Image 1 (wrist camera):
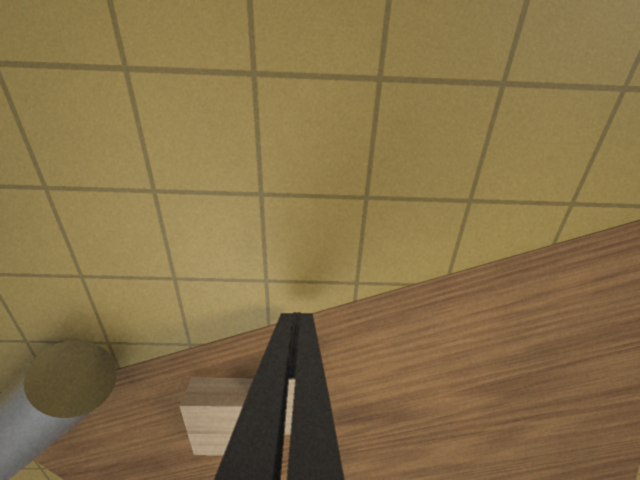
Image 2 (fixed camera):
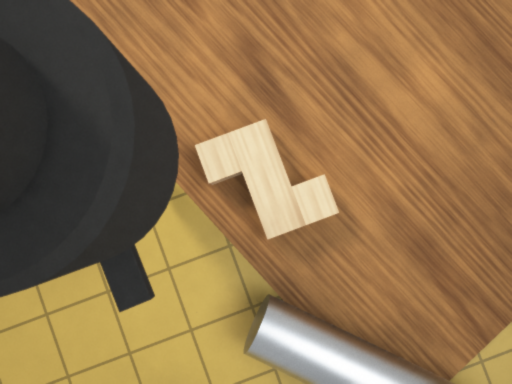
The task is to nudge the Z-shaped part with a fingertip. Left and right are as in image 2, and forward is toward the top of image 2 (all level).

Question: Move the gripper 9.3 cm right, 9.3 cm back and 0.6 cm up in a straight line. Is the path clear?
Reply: No.
